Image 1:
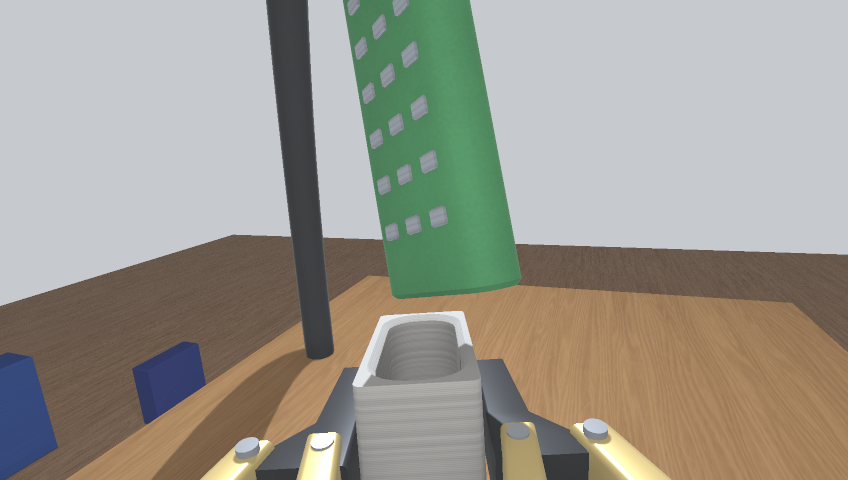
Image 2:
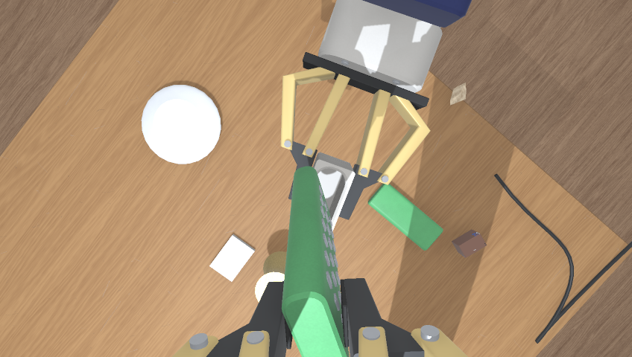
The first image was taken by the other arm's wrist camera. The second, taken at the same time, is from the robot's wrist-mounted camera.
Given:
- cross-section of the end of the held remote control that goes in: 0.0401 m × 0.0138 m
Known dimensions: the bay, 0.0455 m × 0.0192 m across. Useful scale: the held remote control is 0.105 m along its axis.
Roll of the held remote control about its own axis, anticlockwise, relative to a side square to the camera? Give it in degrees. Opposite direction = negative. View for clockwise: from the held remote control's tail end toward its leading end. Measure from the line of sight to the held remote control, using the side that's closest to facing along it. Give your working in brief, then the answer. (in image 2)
Across its leading end, its midline runs from x=303, y=198 to x=321, y=193
Square to the camera, that would run from x=303, y=196 to x=322, y=195
So it's rolled about 14° anticlockwise
Answer: +14

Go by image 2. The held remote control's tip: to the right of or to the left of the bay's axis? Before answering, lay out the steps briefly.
Leading end at x=312, y=196, bay at x=322, y=203
Gap along the axis ≈ 13.1 mm
Pushed straight in, it lands at x=313, y=190
Its miss has a component of 10.1 px to the left
Scale that way ≈ 1.56 px/mm
Offset = 10.1 / 1.56 = 6.5 mm
Answer: Left

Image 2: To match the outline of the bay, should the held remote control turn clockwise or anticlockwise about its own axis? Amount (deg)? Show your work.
Across its leading end, its midline runs from x=303, y=198 to x=321, y=193
Matched to the bay, that would run from x=303, y=193 to x=321, y=198
So it's rolled about 36° anticlockwise
Answer: 36° clockwise

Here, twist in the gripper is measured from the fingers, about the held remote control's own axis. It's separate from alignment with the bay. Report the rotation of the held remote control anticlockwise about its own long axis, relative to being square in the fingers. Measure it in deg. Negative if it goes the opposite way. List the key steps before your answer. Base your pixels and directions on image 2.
Across its leading end, its midline runs from x=303, y=198 to x=321, y=193
Square in the fingers, that would run from x=303, y=196 to x=322, y=195
So it's rolled about 13° anticlockwise
Answer: +13

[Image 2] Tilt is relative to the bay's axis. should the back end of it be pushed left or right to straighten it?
left

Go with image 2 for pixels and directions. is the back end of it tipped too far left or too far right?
right

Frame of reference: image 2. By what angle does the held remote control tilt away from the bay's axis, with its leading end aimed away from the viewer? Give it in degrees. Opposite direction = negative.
-11

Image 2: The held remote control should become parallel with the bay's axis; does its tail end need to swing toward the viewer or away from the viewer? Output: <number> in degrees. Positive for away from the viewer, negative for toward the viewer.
-11

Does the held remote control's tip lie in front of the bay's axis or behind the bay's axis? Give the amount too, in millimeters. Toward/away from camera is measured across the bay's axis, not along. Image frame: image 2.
7.7 mm in front

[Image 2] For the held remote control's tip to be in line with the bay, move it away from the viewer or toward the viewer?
Away
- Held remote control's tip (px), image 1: x=450, y=292
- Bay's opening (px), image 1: x=419, y=340
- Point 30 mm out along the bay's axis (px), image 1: x=411, y=222
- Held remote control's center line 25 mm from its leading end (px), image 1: x=432, y=189
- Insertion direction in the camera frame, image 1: [0.07, 0.99, 0.10]
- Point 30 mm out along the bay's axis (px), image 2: x=322, y=218
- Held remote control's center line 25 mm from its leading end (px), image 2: x=313, y=216
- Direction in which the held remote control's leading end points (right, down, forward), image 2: [-0.03, -0.39, 0.92]
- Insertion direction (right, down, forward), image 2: [0.02, -0.21, 0.98]
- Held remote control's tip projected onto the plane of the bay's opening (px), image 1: x=454, y=345

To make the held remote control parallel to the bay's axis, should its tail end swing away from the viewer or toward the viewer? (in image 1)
Toward

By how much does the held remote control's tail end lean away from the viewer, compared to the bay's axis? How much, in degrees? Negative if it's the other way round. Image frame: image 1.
+9

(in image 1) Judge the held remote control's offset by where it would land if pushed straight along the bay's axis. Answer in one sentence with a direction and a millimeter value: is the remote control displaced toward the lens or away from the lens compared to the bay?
It is displaced 5.6 mm toward the lens.

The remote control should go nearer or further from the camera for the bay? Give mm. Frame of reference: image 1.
Further, 5.6 mm.
